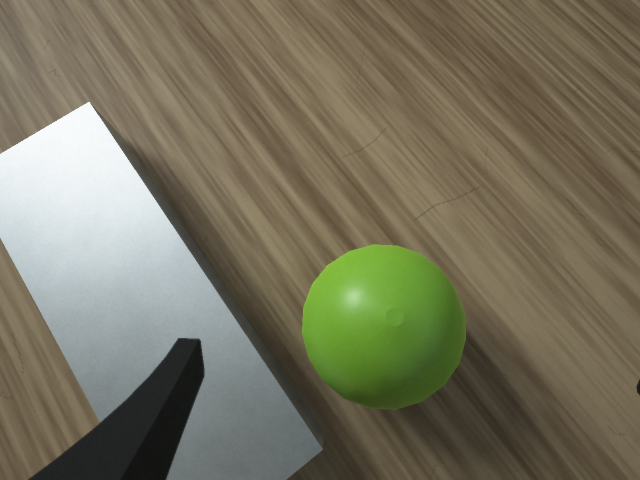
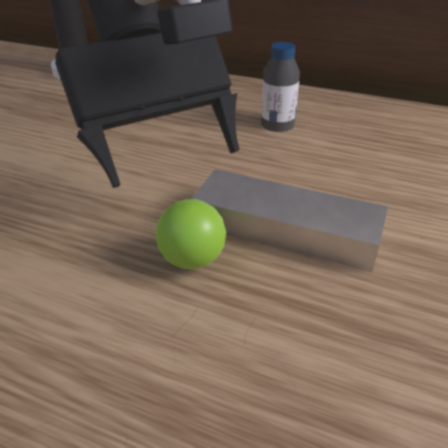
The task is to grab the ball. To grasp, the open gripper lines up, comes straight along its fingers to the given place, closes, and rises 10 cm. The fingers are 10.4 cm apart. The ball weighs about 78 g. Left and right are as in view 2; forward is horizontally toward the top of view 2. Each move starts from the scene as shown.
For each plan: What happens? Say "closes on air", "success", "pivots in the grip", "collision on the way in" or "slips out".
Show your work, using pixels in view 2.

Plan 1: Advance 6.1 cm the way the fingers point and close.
Open fingertips: (144, 258) and (254, 218)
Their height above the table: 4.7 cm
Way in: clear.
The fingers overlap it by 2.4 cm from their tips.
They meet a corner or a slope.
That's too steep for friction to hold.
Answer: slips out

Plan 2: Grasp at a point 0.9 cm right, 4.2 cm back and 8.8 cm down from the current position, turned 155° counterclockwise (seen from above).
Open fingertips: (133, 281) and (250, 274)
Their height above the table: 0.6 cm
Way in: clear.
Between the pads: nothing. They close 0.3 cm to the side of it.
Answer: closes on air
